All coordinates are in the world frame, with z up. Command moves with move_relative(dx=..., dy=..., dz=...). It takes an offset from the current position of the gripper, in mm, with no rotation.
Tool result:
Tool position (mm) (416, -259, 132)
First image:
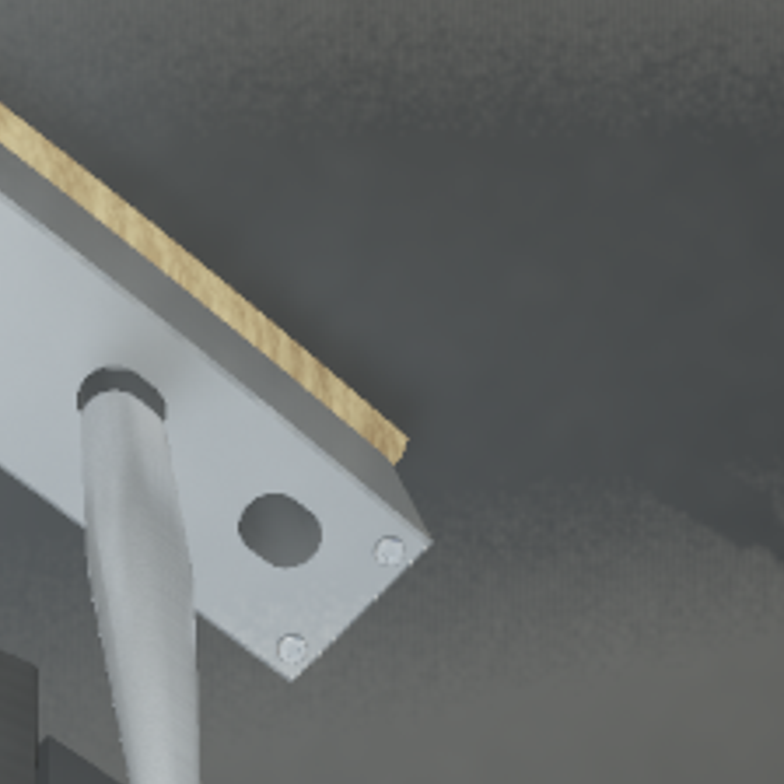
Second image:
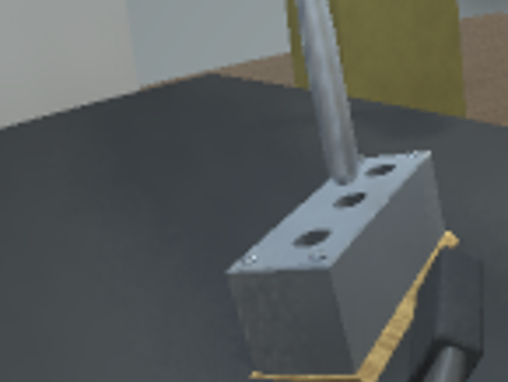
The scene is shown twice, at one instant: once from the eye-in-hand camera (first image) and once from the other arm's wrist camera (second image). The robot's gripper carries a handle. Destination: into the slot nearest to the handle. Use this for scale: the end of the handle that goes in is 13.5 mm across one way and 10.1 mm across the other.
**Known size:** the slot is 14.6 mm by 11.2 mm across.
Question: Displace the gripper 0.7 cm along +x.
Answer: move_relative(dx=7, dy=0, dz=0)
